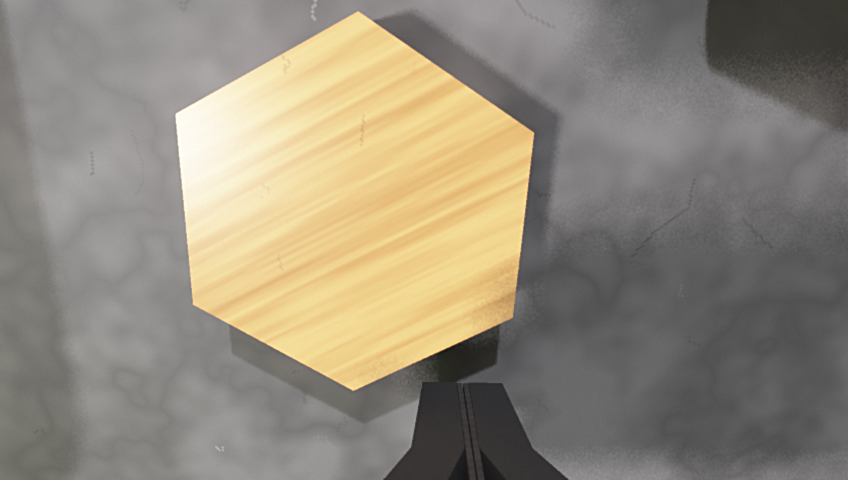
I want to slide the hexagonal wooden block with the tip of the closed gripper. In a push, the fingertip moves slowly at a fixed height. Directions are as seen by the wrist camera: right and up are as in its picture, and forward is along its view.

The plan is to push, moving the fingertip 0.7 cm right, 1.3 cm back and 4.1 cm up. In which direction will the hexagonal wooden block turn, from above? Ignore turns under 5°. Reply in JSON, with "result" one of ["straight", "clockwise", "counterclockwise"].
{"result": "counterclockwise"}

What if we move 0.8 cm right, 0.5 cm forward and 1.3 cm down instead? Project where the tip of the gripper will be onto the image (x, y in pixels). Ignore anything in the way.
(498, 462)

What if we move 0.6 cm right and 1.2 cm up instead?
(492, 344)

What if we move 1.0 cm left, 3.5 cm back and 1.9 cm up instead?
(400, 346)
